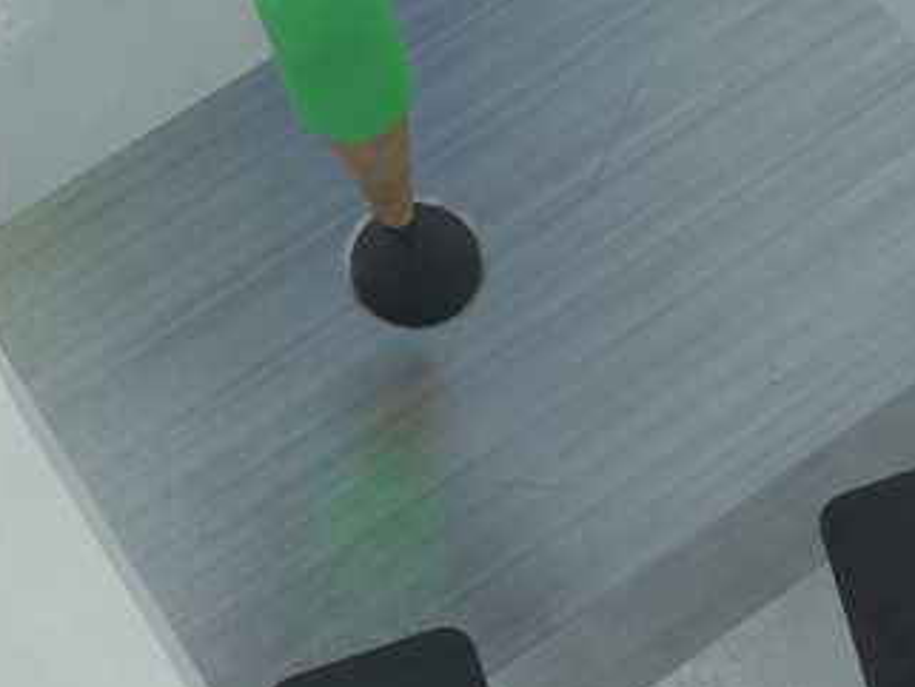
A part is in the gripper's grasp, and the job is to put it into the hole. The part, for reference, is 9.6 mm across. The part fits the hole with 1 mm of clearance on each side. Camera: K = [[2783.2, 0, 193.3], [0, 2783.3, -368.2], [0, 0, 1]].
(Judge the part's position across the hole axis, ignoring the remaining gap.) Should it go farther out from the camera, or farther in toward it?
Farther out from the camera, 4 mm.
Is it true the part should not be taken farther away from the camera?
No
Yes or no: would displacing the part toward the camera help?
No
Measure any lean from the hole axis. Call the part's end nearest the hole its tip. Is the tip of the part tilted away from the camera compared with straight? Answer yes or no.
no
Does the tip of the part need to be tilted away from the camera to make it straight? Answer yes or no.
yes
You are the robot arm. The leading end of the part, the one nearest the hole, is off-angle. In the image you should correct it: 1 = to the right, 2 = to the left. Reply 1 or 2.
2
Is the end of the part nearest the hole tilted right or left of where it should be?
right
